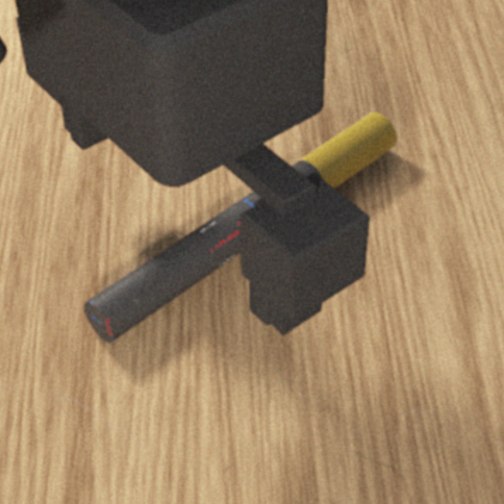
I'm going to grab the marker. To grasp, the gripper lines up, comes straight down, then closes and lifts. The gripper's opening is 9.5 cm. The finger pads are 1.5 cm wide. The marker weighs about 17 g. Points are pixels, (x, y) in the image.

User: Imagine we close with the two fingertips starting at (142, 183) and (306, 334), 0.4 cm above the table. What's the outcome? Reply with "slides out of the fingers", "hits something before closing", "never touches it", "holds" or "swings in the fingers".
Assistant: holds
